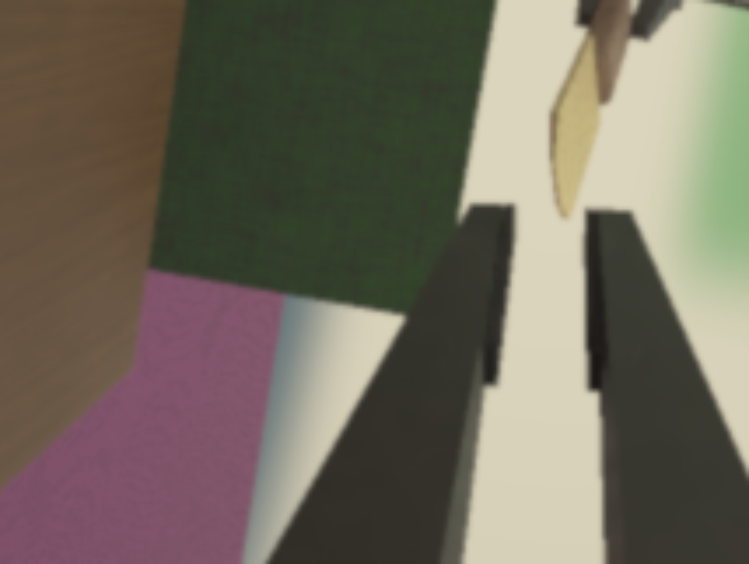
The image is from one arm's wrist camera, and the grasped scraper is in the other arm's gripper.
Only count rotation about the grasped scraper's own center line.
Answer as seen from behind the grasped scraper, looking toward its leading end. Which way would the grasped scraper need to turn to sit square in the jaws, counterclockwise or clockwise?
Counterclockwise
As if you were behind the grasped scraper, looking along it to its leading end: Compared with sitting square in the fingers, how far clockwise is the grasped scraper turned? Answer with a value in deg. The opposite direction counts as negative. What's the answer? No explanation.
16
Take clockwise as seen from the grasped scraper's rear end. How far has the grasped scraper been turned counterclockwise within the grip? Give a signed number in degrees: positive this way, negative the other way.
-16
